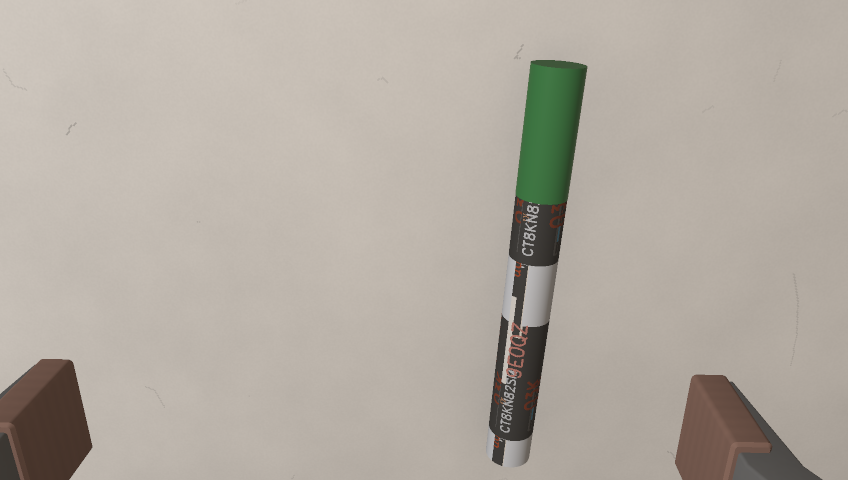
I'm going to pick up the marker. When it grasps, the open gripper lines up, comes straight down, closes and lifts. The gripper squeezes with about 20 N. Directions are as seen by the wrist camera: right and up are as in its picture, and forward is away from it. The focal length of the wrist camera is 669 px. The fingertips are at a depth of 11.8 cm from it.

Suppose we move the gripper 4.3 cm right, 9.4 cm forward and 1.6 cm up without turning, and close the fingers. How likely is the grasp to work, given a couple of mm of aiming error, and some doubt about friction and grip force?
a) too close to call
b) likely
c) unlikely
c

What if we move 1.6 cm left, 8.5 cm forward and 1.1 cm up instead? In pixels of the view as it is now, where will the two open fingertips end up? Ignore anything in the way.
[171, 298] and [518, 306]

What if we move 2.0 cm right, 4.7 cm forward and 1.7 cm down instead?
[261, 428] and [690, 439]

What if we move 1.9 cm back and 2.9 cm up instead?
[20, 246] and [731, 260]
